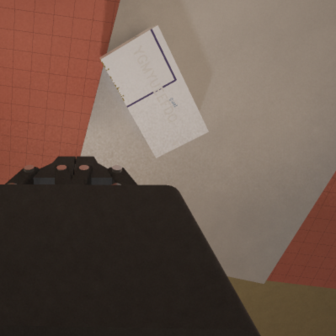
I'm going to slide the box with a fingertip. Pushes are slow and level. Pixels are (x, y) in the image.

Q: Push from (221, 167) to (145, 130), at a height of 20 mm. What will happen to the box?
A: It slides, and turns clockwise by about 30° (seen from above).

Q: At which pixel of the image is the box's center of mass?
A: (152, 93)

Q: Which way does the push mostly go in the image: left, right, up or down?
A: left
